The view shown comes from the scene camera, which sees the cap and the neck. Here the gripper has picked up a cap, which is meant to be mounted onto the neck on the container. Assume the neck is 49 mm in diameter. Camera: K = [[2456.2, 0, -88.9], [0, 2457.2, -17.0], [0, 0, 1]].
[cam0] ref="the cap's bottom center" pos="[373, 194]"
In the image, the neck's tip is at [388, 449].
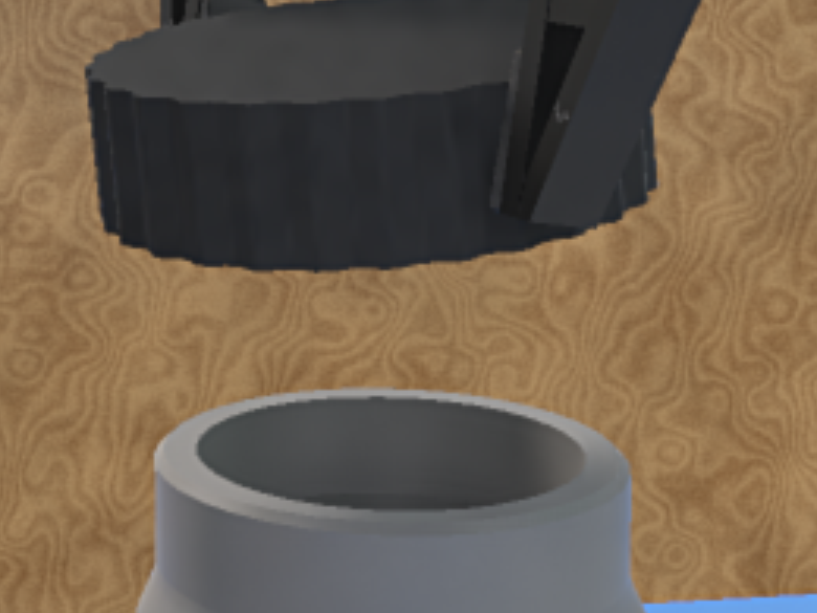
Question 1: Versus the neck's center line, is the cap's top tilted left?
yes
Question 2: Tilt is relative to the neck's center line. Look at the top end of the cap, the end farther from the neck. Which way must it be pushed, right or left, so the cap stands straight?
Right
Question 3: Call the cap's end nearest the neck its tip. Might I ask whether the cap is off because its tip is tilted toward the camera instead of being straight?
No
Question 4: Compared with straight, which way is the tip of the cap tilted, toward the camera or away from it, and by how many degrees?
Away from the camera, 3°
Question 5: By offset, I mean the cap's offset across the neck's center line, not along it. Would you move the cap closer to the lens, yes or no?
No
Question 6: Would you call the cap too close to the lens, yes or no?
Yes
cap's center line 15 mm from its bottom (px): [360, 50]
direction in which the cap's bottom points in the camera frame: [0.11, 0.98, 0.15]
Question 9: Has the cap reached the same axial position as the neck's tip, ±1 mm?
no
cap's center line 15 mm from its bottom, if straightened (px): [371, 48]
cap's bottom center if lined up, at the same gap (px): [386, 185]
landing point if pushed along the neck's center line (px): [375, 463]
